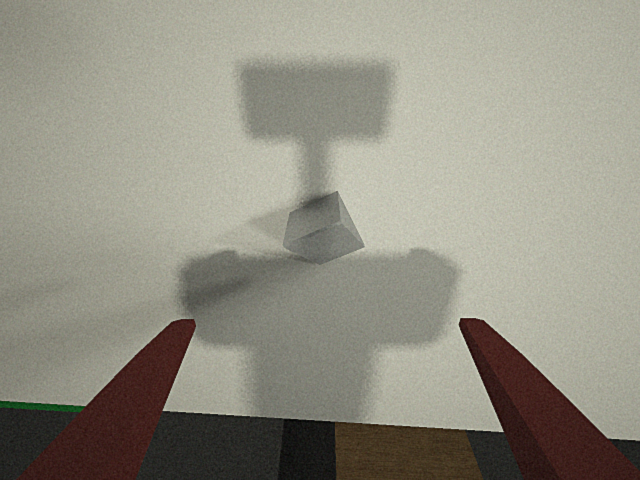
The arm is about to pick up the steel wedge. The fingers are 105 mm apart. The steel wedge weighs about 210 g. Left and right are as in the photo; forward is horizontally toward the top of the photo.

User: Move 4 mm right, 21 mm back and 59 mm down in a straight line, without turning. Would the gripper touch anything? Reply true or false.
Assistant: false
